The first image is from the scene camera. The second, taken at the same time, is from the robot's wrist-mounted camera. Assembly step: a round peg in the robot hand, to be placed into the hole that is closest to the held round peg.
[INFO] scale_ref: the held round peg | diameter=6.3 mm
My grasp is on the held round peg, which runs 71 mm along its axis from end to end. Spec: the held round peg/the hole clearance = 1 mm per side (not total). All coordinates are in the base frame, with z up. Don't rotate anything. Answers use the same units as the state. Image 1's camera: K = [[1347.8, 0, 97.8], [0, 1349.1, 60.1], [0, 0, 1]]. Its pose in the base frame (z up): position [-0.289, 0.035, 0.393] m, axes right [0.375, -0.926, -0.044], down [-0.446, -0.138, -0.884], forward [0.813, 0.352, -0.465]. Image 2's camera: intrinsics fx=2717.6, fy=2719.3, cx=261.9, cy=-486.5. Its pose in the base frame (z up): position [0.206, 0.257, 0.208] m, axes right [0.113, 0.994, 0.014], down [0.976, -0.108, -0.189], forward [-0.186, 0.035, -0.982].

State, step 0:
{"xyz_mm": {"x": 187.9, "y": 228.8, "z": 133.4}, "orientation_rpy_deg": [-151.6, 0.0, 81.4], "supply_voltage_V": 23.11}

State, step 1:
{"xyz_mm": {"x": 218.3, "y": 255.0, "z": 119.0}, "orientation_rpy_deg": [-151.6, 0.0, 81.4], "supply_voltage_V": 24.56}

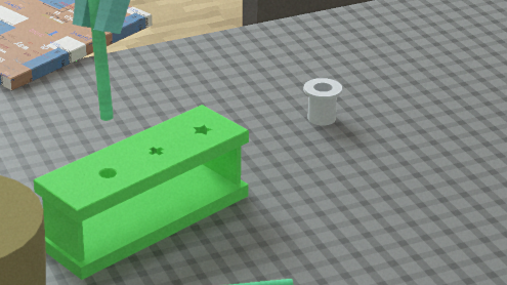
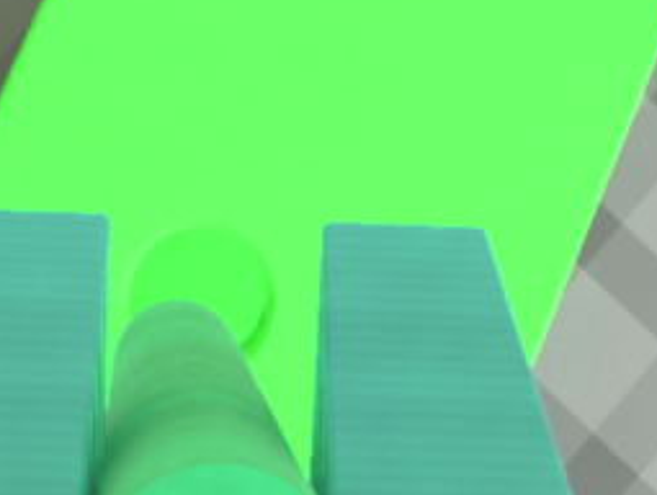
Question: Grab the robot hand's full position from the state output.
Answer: {"x": 218.3, "y": 255.0, "z": 119.0}

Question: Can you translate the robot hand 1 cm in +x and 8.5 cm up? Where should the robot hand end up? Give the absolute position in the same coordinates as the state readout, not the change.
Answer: {"x": 228.3, "y": 255.0, "z": 204.0}

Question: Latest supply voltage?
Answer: 24.56 V

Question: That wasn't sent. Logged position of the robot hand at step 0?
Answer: {"x": 187.9, "y": 228.8, "z": 133.4}
